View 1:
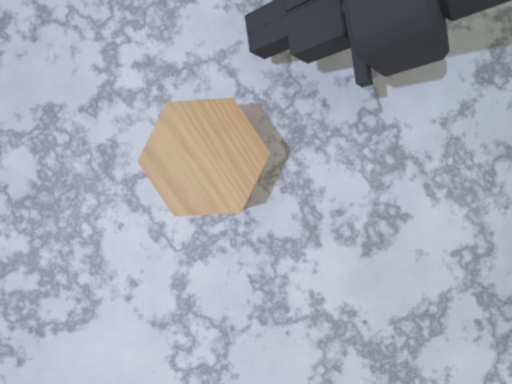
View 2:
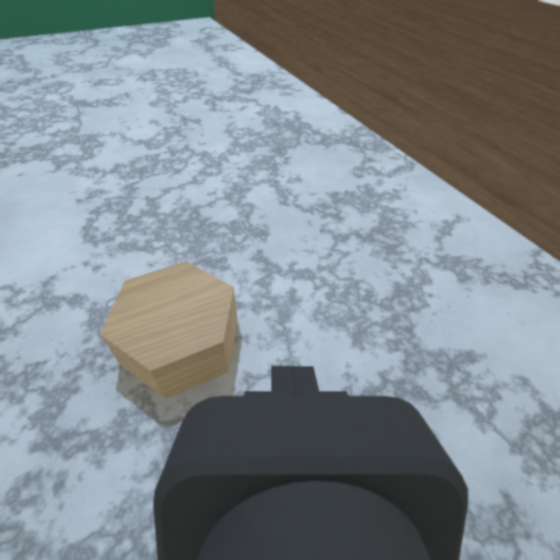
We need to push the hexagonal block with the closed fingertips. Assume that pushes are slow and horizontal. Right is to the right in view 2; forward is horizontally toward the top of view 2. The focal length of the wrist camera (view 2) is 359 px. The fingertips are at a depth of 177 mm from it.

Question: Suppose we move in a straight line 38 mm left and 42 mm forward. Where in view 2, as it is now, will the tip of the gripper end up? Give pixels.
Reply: (223, 309)

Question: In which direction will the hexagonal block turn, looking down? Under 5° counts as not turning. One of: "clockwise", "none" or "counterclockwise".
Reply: counterclockwise

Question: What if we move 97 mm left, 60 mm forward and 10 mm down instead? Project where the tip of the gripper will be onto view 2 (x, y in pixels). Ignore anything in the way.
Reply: (132, 295)

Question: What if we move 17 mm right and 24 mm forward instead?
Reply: (322, 339)
